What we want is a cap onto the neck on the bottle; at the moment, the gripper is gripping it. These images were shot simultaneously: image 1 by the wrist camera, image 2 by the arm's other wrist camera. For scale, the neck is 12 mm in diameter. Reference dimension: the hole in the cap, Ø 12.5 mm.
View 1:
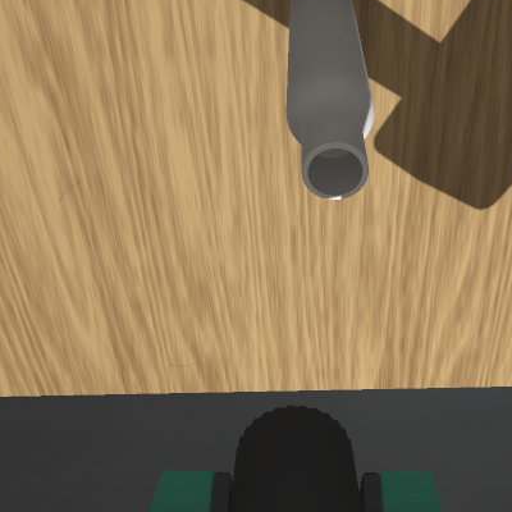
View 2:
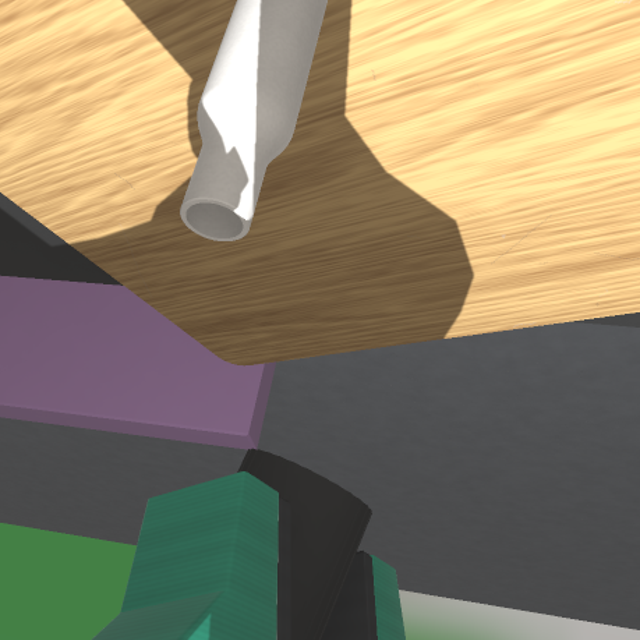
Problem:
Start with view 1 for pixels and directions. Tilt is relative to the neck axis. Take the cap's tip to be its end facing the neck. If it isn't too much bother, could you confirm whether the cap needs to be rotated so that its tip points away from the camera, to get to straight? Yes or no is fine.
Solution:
No
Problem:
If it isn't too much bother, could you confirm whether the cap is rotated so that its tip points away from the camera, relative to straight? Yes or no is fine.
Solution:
Yes
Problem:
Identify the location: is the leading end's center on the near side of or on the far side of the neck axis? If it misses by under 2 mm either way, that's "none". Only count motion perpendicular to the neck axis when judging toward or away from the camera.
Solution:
Far side
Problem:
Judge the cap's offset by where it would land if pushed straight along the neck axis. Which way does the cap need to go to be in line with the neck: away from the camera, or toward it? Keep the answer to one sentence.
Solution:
It needs to go toward the camera.
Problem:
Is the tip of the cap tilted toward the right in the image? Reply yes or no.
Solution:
no
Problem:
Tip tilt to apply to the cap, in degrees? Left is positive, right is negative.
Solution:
-2°
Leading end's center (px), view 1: [294, 455]
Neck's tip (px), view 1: [335, 172]
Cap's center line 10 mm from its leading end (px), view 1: [295, 504]
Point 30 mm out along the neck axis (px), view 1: [344, 282]
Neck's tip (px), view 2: [214, 221]
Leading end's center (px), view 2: [309, 481]
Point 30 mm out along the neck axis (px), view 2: [163, 385]
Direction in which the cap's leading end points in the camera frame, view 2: [0.43, -0.80, 0.42]
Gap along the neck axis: 41.7 mm
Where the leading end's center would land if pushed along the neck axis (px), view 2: [355, 218]
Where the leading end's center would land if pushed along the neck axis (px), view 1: [295, 273]
